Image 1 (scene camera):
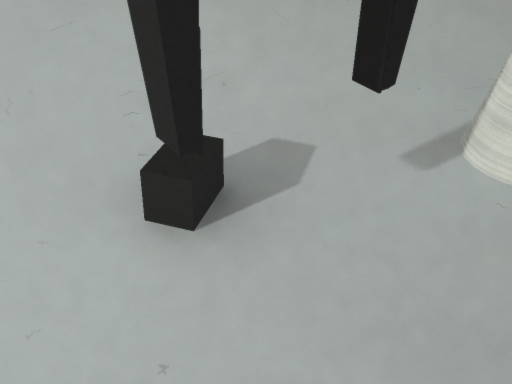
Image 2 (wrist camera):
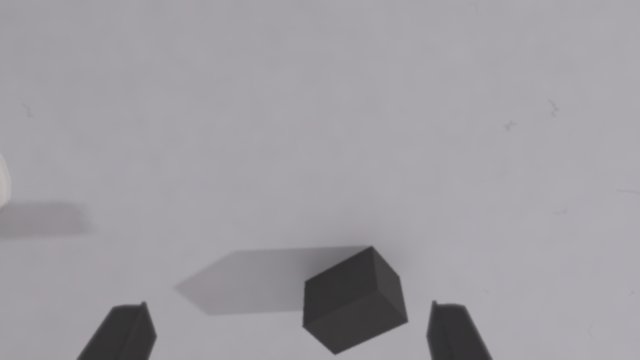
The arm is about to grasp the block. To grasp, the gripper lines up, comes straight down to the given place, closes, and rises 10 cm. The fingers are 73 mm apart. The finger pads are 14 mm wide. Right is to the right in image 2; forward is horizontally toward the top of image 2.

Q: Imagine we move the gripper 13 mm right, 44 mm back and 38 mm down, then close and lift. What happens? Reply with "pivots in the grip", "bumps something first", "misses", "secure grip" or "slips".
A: slips
